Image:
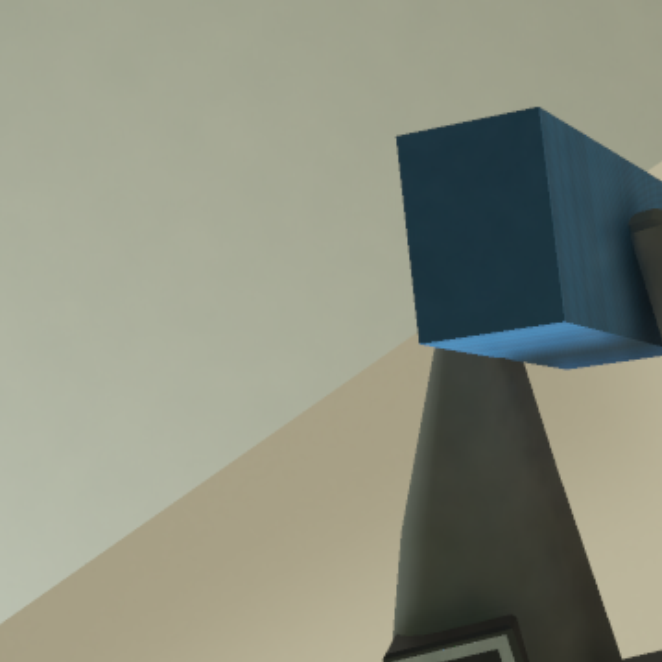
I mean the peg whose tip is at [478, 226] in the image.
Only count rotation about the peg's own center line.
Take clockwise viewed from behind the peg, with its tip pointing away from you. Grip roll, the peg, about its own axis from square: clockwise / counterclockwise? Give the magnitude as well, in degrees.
Counterclockwise, 8.2°
